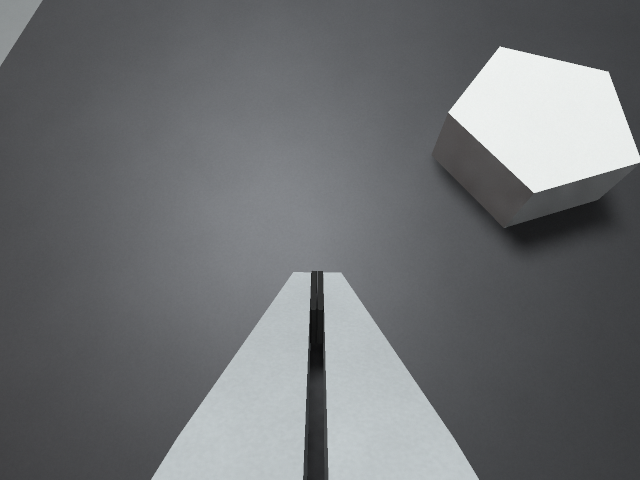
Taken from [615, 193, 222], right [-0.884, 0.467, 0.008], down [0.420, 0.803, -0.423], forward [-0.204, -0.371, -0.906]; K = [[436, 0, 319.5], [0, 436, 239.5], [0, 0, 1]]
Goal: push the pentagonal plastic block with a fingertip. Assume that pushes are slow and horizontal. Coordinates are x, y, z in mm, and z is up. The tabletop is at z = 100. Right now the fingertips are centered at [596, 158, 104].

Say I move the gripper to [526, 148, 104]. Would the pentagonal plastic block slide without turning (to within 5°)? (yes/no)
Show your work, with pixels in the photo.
The push goes from [317, 286] to [493, 165].
In the photo, it goes mostly right.
The center of mass is at [529, 136]. Projected to the push's height, it's at [521, 148].
The push's line passes through the center of mass.
Pushing right, through the center of mass, slides it with almost no turn.
Answer: yes
